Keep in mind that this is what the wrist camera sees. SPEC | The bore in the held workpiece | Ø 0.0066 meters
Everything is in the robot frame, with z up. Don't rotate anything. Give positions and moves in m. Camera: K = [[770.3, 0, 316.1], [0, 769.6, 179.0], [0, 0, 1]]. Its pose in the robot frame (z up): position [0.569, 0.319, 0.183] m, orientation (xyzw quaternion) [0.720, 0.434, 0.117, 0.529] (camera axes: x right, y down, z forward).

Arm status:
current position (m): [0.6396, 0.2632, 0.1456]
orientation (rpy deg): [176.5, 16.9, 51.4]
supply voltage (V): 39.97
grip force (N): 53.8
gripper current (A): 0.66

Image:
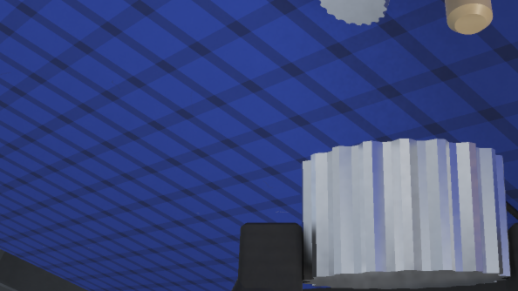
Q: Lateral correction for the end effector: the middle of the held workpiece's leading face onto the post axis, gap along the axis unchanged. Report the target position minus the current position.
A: [0.0046, 0.0093, -0.0032]
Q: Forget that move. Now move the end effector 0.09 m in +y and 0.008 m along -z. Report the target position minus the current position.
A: [0.0000, 0.0900, -0.0080]
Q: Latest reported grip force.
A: 53.8 N
